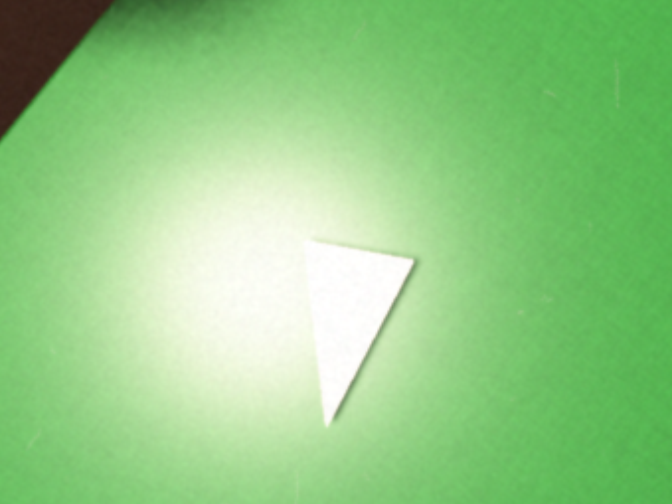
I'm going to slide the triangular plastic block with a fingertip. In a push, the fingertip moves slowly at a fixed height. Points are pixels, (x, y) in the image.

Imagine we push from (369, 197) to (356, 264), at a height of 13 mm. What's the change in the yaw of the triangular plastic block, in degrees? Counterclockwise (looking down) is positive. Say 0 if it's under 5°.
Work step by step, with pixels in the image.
In the image, it goes mostly down.
The center of mass is at (349, 308).
The push's line passes through the center of mass.
Pushing down, through the center of mass, slides it with almost no turn.
Answer: 0
